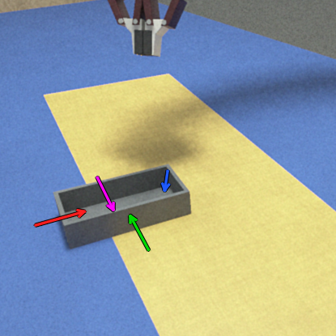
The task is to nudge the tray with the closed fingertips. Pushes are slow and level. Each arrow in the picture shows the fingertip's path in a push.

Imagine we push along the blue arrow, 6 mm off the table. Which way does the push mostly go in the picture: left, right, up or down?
down

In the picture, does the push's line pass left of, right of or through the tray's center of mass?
Right of it

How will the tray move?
It slides, and turns clockwise by about 15° (seen from above).
